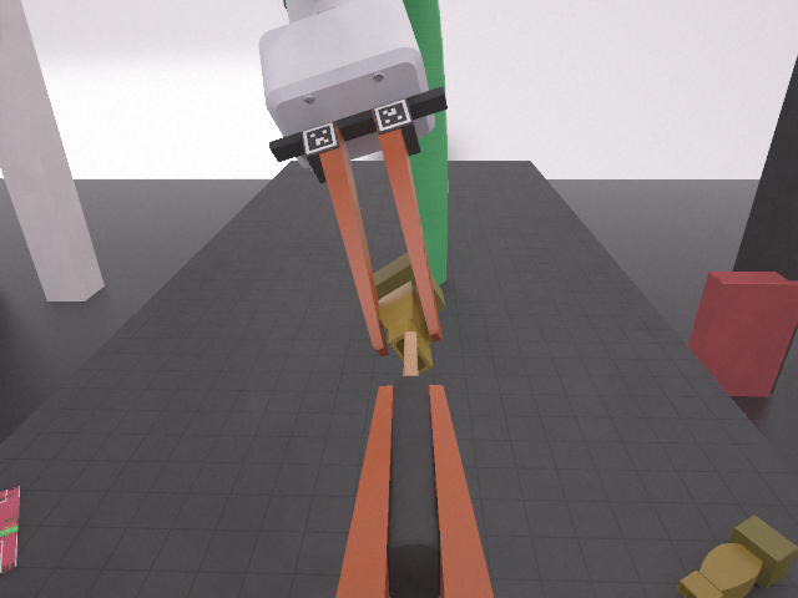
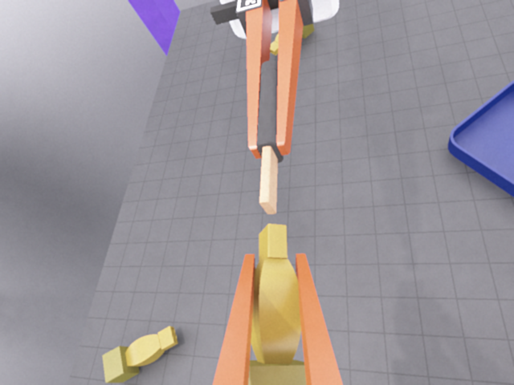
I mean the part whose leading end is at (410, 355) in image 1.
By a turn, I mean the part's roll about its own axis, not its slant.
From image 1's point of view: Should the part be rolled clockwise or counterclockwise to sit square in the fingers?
Clockwise

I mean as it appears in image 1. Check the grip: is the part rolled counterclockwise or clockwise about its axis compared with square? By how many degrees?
16 degrees counterclockwise

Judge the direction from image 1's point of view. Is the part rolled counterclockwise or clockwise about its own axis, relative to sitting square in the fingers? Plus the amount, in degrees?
16 degrees counterclockwise

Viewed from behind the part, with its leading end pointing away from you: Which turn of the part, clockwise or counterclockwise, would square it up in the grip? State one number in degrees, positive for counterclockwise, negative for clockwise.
16
